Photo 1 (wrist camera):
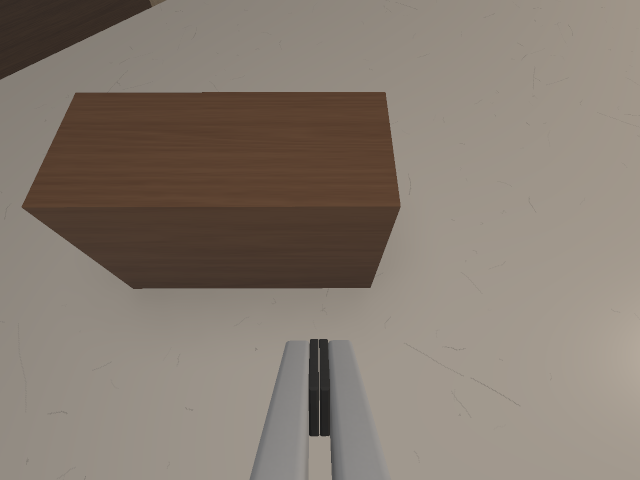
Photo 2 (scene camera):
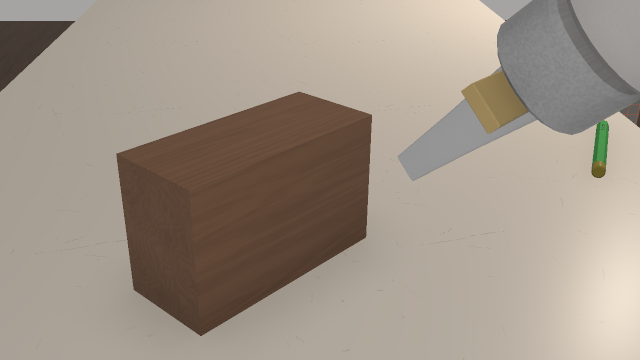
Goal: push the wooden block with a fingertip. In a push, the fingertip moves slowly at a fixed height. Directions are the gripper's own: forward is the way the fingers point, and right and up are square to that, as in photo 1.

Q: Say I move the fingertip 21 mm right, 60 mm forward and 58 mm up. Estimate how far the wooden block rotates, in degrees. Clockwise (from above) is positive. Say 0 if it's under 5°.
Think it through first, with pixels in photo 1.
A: The push goes from (318, 359) to (370, 135).
In photo 1, it goes mostly up.
The center of mass is at (242, 203). Projected to the push's height, it's at (225, 153).
The push's line passes right of the center of mass.
Pushing up, right of the center of mass, turns it counterclockwise.
Answer: -29

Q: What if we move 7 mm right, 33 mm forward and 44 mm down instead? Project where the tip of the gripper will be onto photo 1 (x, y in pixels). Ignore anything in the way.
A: (336, 400)

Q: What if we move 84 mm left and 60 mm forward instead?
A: (127, 274)
